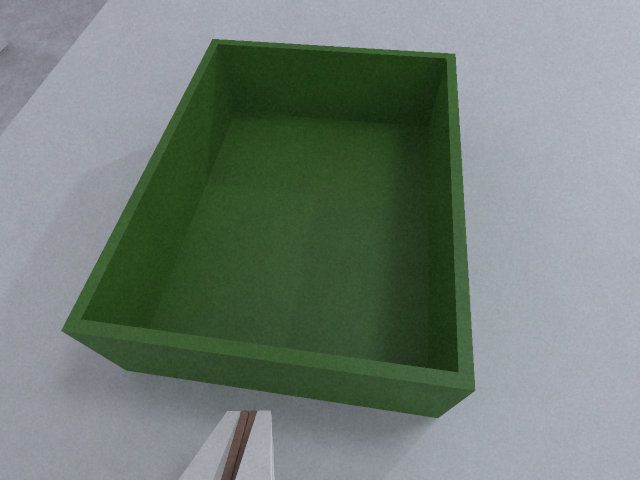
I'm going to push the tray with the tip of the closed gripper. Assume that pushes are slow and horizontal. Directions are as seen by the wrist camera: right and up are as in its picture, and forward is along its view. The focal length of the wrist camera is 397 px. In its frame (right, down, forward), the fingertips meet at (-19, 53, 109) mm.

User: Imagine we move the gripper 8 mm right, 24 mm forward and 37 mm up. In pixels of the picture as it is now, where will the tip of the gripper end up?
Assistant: (288, 288)

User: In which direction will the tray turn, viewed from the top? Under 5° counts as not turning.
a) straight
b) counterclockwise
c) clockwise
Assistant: a
